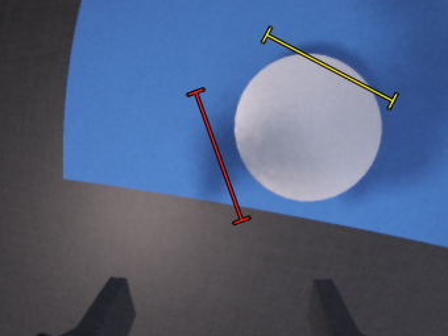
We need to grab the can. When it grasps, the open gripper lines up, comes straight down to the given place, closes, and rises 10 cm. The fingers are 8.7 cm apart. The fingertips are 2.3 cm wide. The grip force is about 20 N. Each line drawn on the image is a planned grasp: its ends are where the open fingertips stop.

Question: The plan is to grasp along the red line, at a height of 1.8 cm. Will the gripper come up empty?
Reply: Yes
